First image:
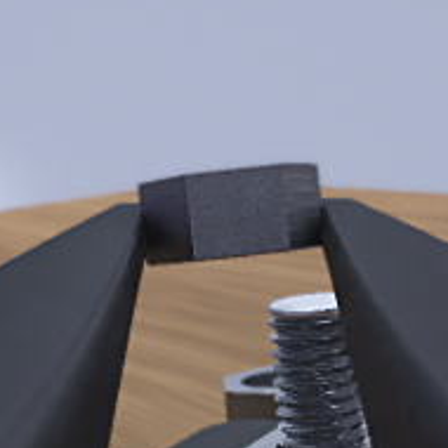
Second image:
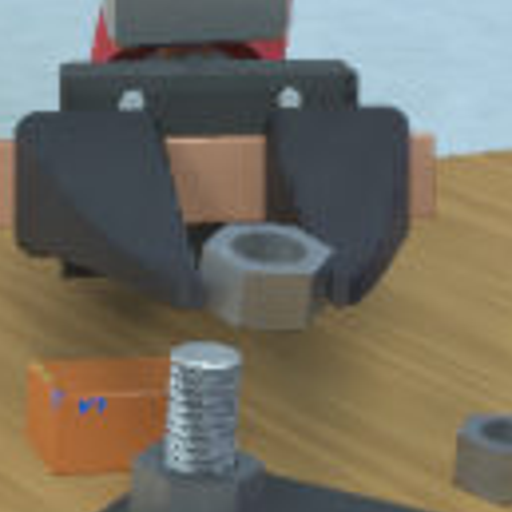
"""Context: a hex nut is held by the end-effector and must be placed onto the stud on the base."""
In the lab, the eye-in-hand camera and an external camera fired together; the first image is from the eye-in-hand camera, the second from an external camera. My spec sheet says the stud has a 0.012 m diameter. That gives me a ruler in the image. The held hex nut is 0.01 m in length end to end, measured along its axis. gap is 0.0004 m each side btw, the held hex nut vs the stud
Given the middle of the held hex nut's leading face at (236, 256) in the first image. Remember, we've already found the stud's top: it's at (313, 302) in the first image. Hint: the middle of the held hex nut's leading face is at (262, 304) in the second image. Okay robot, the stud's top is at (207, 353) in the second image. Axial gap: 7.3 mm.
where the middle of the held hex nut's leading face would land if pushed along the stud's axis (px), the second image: (258, 347)
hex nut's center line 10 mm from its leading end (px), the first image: (227, 175)
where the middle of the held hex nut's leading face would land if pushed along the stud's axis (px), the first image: (242, 315)
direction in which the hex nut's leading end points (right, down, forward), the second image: [-0.11, 0.96, 0.24]
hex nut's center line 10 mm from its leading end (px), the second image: (268, 249)
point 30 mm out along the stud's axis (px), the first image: (291, 62)
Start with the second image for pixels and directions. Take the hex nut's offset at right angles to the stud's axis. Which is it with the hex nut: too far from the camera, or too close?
Too far from the camera, 5.1 mm.
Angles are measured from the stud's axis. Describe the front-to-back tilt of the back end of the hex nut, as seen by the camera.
Leaning toward the camera
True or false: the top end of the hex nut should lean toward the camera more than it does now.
False
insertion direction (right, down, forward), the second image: [-0.08, 0.99, 0.11]
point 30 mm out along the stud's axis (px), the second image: (221, 175)
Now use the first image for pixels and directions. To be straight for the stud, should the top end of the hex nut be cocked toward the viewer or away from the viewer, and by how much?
Toward the viewer, 7.8°
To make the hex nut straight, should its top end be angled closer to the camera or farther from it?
It should be angled closer to the camera.
